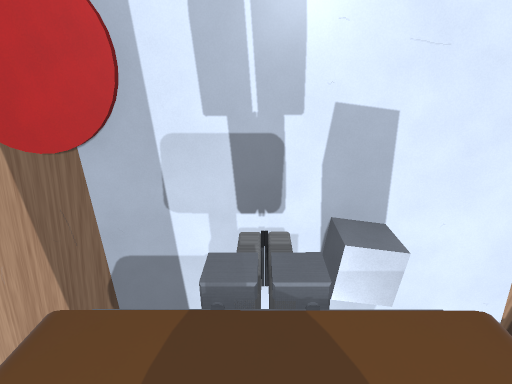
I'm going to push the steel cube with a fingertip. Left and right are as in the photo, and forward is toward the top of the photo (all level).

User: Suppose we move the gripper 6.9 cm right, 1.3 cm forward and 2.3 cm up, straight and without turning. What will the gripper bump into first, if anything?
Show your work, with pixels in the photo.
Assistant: Path of the gripper's tip: [264, 248] to [413, 252]
Height above the table: 1.3 cm to 3.6 cm
After 2.4 cm, a finger hits the steel cube at [336, 278].
Answer: The steel cube

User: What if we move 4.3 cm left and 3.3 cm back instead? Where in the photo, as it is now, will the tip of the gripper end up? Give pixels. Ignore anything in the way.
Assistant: [190, 296]
